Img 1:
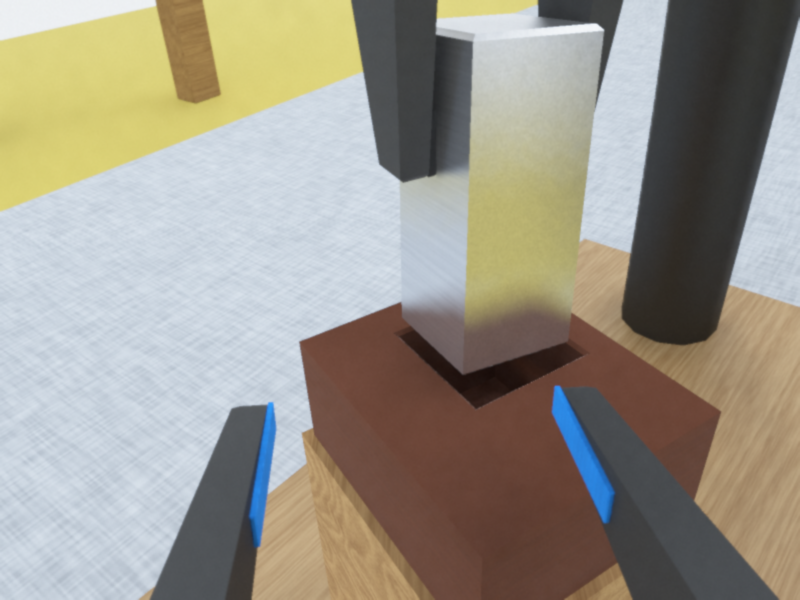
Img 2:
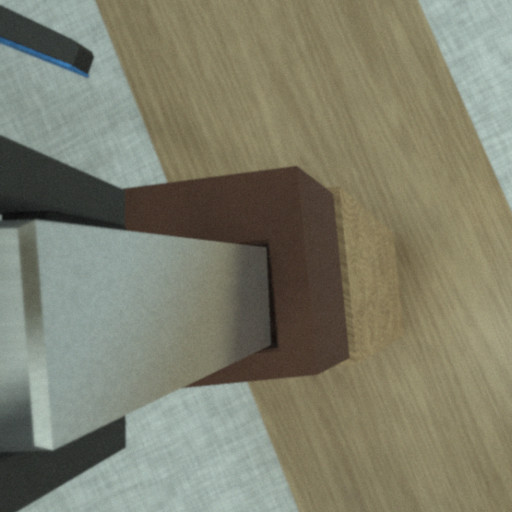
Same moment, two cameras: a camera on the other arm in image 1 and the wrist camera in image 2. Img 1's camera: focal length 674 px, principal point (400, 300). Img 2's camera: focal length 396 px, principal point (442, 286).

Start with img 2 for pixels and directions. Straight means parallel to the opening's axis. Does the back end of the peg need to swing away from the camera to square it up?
Yes

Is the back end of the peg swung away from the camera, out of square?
No

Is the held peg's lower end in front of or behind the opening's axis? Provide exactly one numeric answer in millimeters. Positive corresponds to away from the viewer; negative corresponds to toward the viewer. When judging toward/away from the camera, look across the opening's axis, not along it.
-1.8

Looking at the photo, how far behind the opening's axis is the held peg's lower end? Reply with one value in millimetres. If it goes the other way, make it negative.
-1.8

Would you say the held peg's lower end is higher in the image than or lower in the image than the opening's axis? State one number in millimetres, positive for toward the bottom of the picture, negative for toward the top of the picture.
-1.1

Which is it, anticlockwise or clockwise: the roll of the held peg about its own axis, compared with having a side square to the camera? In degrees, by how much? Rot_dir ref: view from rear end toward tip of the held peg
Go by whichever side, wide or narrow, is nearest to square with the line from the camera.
Clockwise, 7°

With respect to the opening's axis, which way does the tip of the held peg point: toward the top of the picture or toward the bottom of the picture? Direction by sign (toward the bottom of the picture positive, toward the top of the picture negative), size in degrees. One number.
-4

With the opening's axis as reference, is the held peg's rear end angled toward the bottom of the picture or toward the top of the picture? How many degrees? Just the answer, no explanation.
Down, 4°

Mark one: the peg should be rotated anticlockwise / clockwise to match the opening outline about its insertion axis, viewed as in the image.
anticlockwise

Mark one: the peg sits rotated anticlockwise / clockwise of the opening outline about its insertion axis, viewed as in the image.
clockwise
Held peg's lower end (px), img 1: (481, 332)
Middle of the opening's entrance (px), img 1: (488, 342)
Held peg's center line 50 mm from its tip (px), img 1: (490, 145)
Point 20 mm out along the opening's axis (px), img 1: (491, 279)
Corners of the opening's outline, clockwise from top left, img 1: (398, 333), (498, 292), (584, 352), (476, 406)
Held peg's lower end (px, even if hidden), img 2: (221, 297)
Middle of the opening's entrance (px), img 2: (220, 300)
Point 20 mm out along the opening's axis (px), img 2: (176, 301)
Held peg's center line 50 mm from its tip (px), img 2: (86, 316)
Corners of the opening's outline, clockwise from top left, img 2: (165, 254), (266, 242), (276, 348), (174, 358)
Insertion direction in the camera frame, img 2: [0.06, 0.02, 1.00]
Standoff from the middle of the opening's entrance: 2.5 mm
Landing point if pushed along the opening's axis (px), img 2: (225, 297)
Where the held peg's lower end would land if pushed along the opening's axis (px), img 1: (481, 340)

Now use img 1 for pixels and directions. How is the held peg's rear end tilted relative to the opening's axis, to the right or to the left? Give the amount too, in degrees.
Right, 1°
